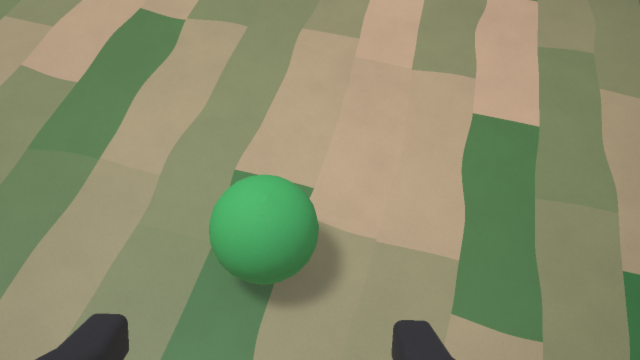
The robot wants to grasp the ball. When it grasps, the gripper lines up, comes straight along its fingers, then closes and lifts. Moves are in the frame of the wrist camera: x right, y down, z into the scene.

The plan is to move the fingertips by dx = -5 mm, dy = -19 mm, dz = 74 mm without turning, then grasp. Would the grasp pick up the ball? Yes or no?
Yes

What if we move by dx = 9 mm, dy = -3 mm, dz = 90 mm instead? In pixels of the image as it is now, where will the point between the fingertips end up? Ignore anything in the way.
[304, 268]

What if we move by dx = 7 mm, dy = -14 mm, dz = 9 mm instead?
[290, 278]

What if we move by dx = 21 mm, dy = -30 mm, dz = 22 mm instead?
[338, 216]

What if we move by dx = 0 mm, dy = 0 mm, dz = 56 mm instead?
[278, 291]

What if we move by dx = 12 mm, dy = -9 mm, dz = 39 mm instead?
[310, 275]

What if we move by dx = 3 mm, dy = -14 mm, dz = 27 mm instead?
[281, 266]

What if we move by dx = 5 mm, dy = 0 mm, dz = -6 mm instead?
[277, 345]
